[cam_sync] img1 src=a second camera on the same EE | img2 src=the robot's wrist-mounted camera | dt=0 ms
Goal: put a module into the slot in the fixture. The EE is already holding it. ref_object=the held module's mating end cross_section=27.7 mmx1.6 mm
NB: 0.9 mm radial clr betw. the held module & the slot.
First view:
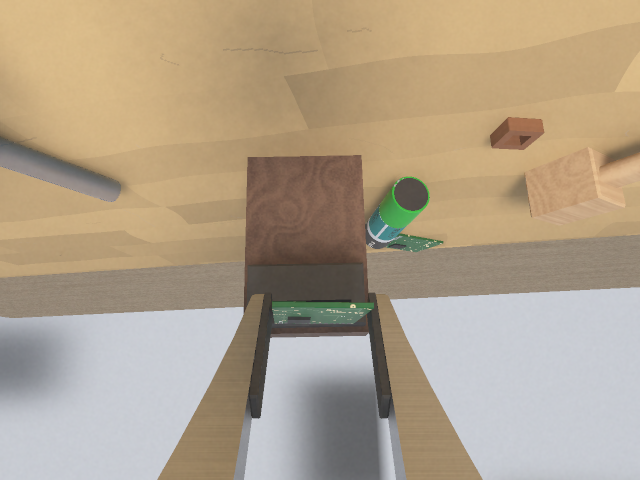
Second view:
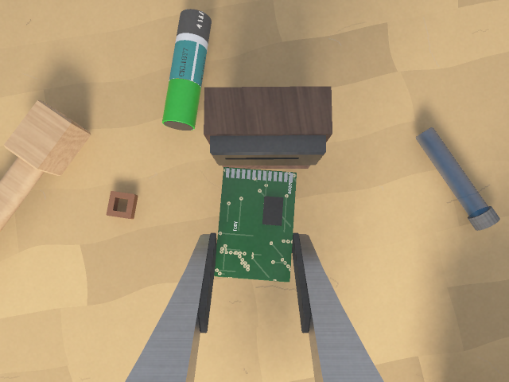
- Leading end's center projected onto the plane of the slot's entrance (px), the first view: (314, 323)
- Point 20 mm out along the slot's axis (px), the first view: (310, 295)
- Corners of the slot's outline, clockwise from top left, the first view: (272, 301), (351, 299), (351, 308), (272, 310)

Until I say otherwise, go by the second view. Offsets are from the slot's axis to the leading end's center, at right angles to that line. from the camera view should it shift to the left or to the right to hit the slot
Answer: to the right

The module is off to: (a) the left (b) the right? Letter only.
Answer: a
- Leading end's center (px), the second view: (260, 169)
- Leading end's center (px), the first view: (313, 321)

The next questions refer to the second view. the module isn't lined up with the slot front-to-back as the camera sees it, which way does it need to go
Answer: back, away from the camera

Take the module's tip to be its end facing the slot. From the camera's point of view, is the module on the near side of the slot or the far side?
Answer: The near side.
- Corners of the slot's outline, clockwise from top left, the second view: (224, 157), (299, 157), (298, 159), (225, 159)
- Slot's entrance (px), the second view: (261, 158)
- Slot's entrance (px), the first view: (311, 304)
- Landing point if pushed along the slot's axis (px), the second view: (260, 154)
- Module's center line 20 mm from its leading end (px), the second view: (256, 222)

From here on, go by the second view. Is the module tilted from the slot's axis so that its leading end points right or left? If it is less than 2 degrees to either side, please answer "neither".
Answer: Right

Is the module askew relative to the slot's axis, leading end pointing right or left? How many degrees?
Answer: Right, 4 degrees
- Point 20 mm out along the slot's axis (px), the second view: (262, 208)
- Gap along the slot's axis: 6 mm
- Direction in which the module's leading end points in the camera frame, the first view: [-0.08, 0.28, 0.96]

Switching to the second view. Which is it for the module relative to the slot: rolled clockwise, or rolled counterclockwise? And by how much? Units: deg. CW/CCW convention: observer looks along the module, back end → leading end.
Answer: Clockwise, 1 degree
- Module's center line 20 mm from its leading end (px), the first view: (317, 314)
